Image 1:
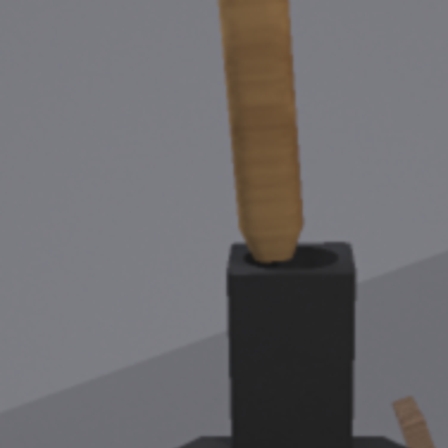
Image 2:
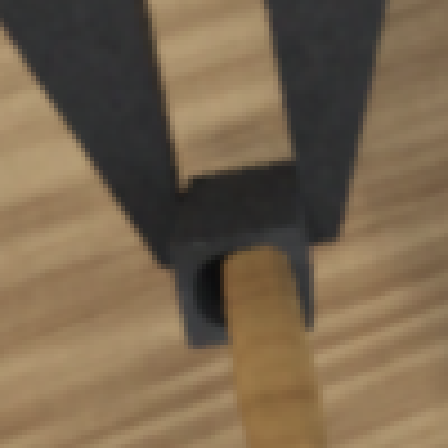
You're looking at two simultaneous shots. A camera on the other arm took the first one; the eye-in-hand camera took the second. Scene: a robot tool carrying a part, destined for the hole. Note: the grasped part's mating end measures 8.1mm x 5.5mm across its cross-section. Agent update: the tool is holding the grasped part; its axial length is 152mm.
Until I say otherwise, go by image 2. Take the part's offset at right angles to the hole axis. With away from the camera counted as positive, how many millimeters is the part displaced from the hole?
-3.6 mm

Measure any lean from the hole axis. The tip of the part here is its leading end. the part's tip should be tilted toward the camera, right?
yes

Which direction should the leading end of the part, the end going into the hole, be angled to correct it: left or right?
right

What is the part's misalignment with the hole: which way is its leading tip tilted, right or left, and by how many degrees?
Left, 3 degrees

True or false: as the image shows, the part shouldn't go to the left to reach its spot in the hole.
False

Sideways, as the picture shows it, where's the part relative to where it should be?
Too far right

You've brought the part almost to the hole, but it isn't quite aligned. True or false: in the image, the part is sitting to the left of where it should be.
False
